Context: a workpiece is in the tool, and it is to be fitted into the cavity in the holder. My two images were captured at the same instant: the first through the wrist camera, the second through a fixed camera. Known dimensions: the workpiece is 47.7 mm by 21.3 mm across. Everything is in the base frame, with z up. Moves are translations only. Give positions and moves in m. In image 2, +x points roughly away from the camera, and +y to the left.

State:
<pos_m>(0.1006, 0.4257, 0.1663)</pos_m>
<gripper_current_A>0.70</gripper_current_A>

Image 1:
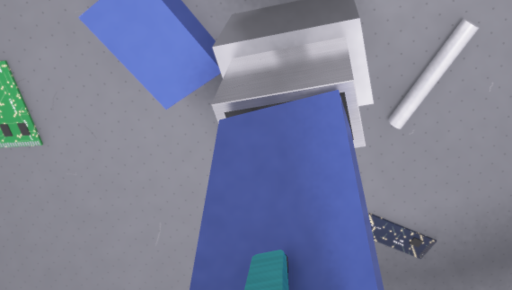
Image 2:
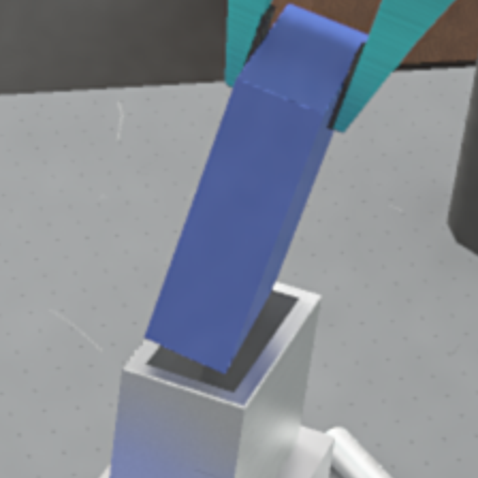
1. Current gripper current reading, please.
0.70 A
